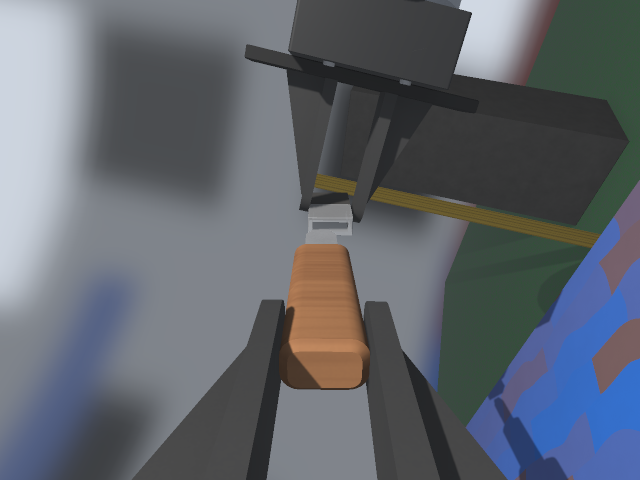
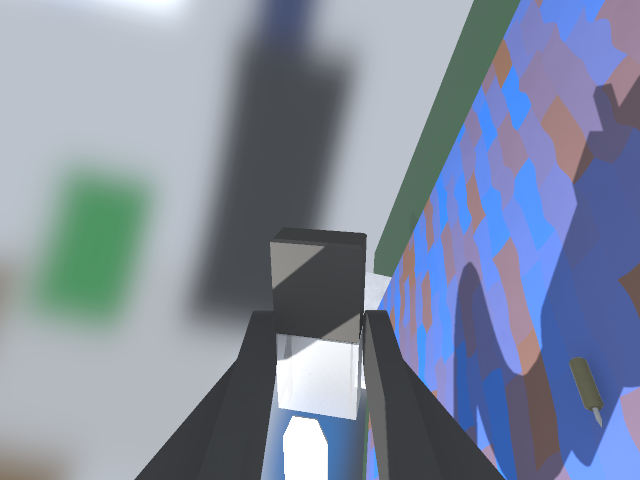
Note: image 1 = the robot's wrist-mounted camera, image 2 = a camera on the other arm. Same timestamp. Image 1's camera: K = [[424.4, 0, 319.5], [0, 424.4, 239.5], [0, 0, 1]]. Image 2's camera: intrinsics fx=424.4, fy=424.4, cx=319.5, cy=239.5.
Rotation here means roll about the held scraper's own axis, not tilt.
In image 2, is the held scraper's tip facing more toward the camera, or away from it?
toward
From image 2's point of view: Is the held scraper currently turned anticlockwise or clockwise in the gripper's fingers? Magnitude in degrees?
0°
